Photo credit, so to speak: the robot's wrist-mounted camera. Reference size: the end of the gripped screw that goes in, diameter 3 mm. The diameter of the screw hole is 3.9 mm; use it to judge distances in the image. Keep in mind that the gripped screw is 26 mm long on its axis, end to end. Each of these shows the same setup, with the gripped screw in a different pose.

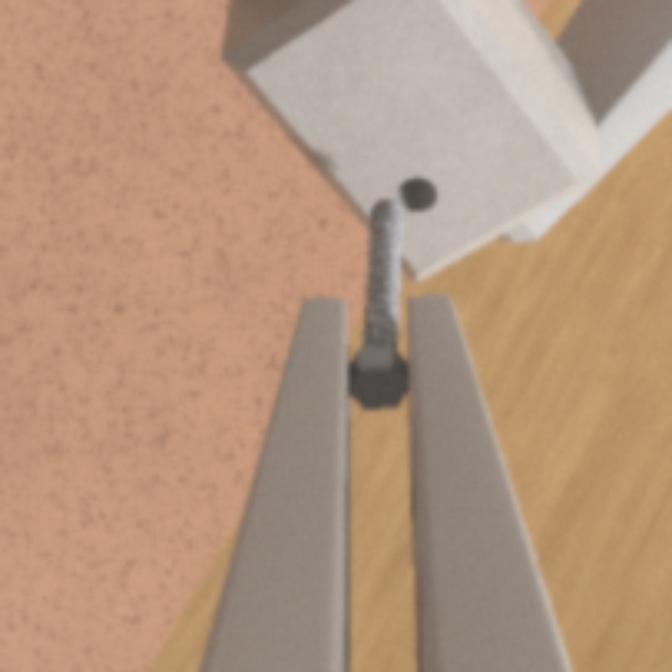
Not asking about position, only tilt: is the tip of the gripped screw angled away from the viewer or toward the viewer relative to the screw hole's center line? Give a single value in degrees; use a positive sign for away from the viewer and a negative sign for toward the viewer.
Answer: 0
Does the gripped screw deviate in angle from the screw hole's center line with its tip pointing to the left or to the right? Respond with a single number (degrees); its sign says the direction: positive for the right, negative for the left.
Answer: 1
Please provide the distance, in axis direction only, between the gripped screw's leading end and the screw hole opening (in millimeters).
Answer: 5.4

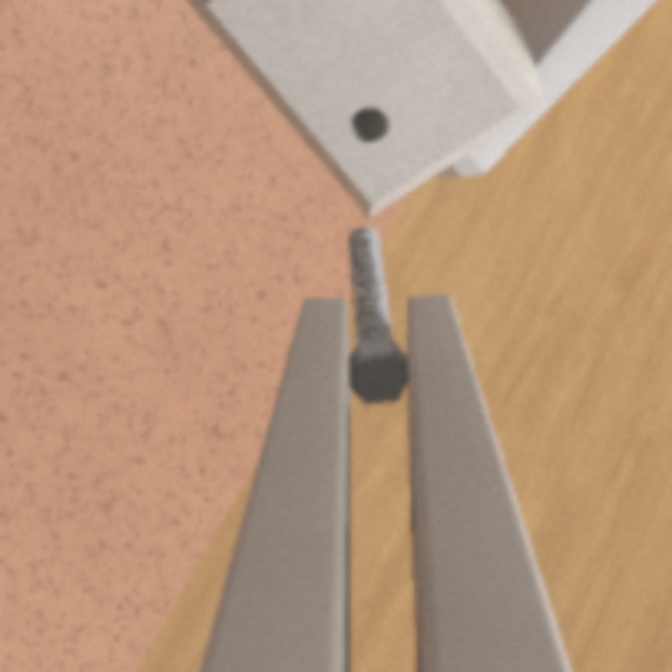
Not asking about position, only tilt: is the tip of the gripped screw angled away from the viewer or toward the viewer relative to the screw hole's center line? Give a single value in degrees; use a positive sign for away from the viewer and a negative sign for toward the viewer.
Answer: 4
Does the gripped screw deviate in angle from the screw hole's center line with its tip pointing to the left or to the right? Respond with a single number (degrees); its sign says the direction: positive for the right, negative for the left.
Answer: -1
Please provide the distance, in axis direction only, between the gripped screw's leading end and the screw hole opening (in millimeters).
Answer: 17.7

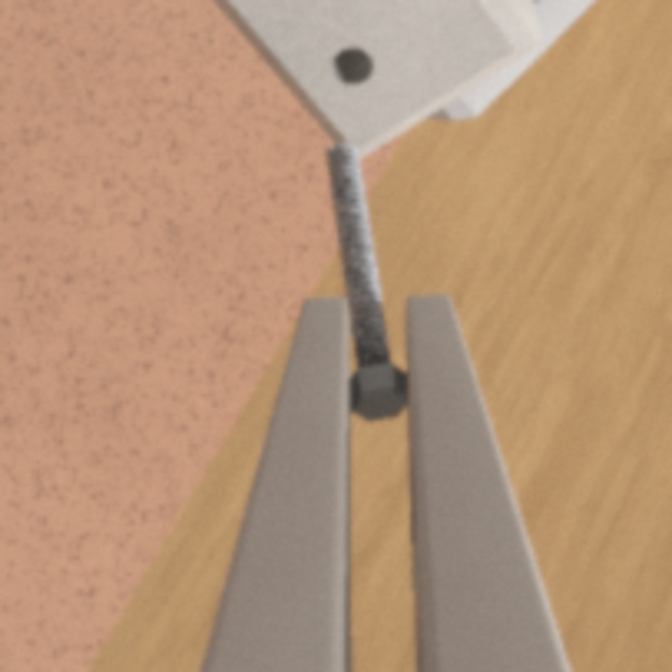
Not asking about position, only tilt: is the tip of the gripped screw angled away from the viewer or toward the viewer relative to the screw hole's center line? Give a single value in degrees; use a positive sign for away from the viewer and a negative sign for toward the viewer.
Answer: -21
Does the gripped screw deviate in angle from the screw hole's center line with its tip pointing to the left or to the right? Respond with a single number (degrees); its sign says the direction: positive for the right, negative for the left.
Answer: -7
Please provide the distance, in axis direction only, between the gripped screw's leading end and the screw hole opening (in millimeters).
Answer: 11.5

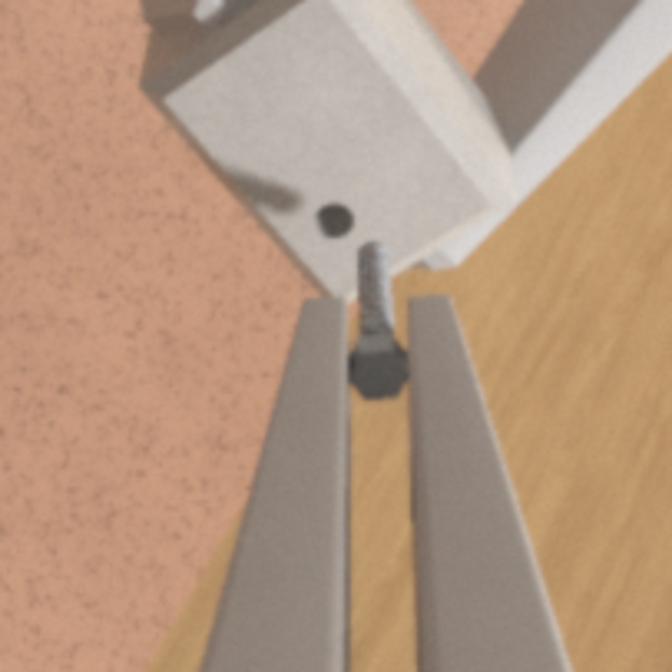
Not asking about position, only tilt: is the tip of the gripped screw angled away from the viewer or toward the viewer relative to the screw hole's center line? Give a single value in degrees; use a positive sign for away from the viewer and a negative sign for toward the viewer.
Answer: 9
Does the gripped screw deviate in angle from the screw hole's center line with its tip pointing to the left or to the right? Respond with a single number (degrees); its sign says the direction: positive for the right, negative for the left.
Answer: 0
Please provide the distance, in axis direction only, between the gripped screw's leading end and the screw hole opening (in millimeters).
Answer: 6.7

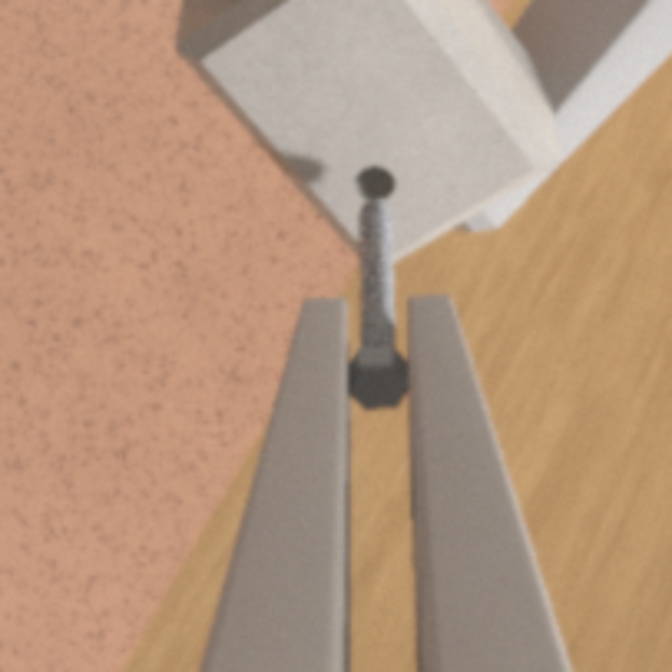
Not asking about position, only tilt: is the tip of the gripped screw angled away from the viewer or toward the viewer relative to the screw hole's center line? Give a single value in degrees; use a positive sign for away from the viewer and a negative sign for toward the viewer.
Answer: 0
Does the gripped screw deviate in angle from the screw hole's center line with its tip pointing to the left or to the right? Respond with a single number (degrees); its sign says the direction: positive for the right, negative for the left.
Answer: 0
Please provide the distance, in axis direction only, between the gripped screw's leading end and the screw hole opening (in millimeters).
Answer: 5.0

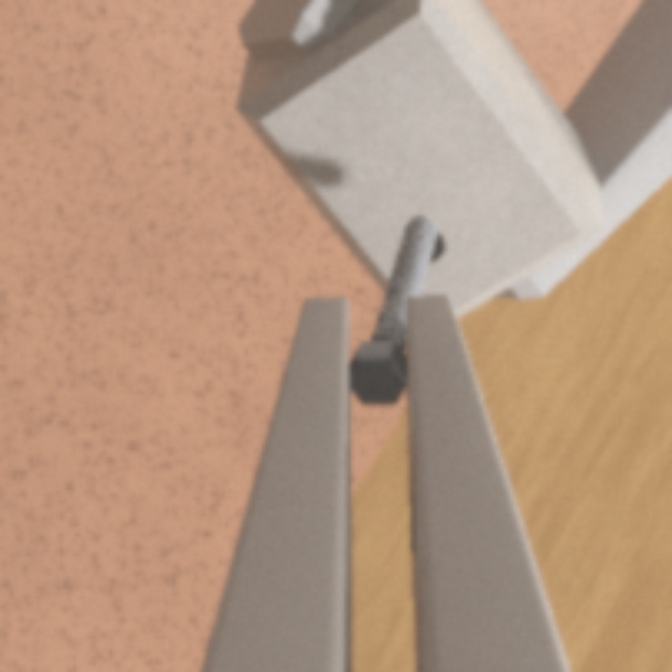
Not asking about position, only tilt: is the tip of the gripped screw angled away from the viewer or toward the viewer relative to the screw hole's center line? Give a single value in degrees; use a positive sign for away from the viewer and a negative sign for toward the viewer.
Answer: -1
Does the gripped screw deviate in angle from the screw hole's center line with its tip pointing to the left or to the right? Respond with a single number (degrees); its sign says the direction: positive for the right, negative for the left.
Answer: 8
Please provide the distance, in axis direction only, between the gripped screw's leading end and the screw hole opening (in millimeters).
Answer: 7.0

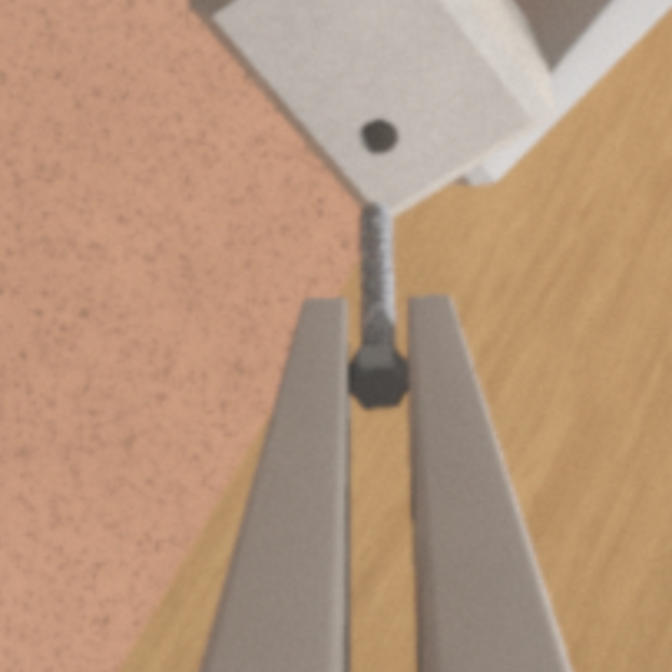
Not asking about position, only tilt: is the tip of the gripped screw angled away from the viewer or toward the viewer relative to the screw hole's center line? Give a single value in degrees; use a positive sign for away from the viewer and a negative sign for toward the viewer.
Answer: 0
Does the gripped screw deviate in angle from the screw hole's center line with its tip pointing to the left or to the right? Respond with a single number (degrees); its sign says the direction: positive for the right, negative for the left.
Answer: 0
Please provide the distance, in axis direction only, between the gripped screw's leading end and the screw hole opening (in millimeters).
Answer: 14.2

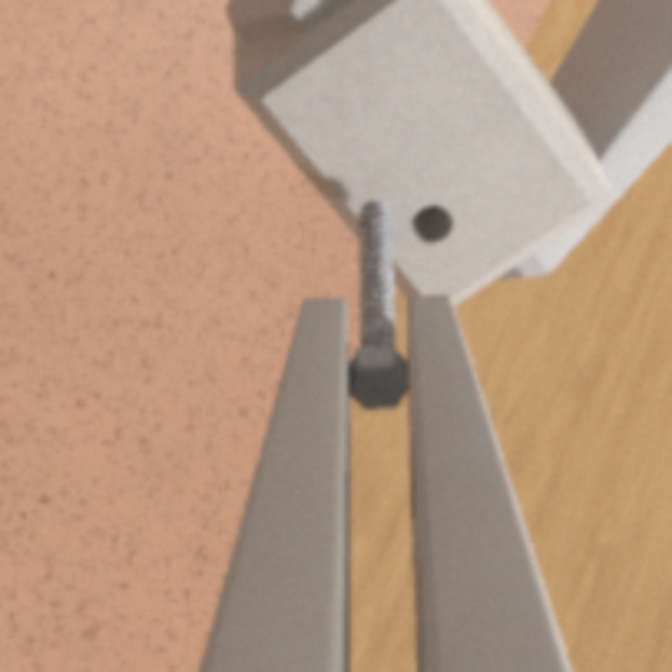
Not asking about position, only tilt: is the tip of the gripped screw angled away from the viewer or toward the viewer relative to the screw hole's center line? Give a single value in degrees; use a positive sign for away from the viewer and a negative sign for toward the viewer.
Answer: -7
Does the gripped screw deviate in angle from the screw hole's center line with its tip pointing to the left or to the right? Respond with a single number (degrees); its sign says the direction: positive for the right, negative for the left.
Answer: 5
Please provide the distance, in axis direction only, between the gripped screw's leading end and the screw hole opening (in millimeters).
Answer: 3.0
